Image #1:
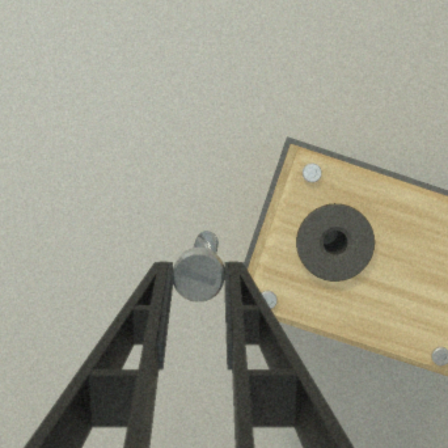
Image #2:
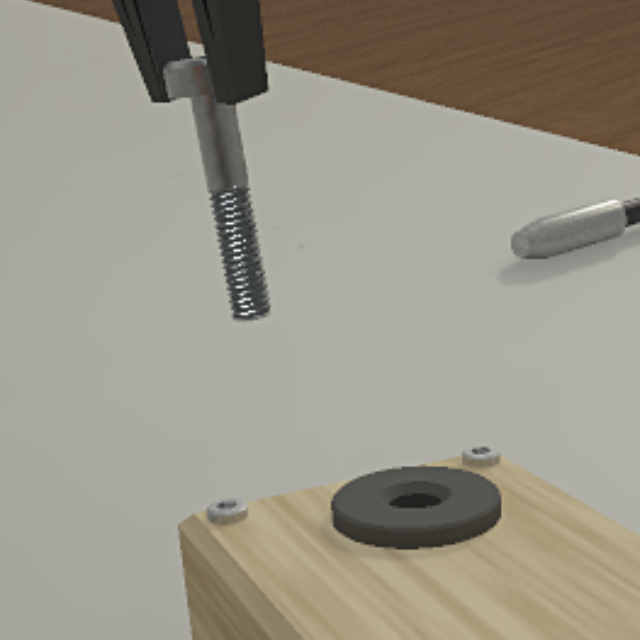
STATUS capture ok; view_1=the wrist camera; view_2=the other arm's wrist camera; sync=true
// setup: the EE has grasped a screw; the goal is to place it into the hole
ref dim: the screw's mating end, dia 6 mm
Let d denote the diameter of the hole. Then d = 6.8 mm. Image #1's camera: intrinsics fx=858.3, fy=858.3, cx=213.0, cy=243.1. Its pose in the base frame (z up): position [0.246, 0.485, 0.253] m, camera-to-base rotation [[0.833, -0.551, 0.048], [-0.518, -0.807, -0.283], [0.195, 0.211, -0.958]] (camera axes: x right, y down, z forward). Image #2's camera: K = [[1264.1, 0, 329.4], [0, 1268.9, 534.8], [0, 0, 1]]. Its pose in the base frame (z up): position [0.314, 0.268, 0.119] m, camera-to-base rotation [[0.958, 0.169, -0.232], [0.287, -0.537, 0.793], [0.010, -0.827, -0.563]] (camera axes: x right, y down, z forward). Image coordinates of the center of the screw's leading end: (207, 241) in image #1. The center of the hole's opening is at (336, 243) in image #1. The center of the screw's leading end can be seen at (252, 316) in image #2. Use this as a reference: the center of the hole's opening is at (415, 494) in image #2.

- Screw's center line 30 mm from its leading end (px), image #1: (199, 271)
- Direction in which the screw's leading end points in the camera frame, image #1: [0.05, -0.22, 0.97]
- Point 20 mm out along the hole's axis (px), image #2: (408, 340)
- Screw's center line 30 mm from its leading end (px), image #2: (211, 96)
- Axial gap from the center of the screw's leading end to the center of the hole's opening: 17.5 mm
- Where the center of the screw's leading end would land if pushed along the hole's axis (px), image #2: (263, 432)
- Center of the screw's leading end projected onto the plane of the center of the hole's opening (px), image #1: (207, 232)
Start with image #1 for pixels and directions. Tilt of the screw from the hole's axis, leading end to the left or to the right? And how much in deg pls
Right, 3 degrees
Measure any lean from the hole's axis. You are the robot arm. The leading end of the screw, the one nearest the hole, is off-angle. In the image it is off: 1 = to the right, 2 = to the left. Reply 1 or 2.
1
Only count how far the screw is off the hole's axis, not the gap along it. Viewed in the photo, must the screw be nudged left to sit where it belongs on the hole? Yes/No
No
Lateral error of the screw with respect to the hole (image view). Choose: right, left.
Left
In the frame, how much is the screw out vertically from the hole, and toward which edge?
3.1 mm, toward the top edge
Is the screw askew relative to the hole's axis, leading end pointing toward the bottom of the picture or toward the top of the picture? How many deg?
Up, 4 degrees
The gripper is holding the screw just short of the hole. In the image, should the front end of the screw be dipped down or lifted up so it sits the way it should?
down
